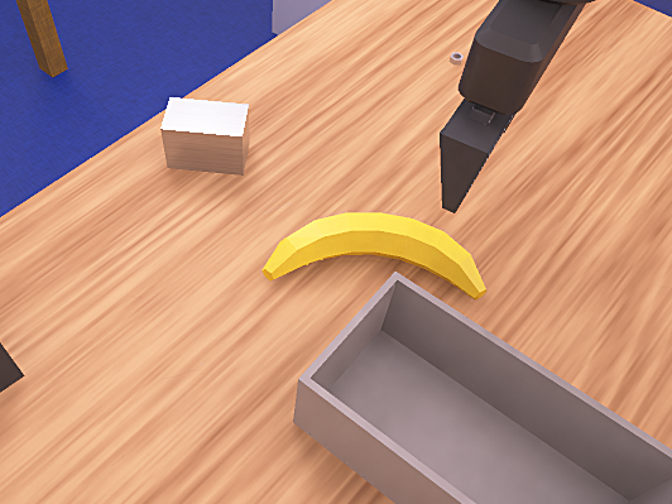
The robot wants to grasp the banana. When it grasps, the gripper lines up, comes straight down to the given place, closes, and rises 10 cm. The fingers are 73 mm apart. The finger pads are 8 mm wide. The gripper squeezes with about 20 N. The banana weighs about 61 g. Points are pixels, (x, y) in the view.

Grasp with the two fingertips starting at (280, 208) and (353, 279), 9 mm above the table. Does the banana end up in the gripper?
Yes.
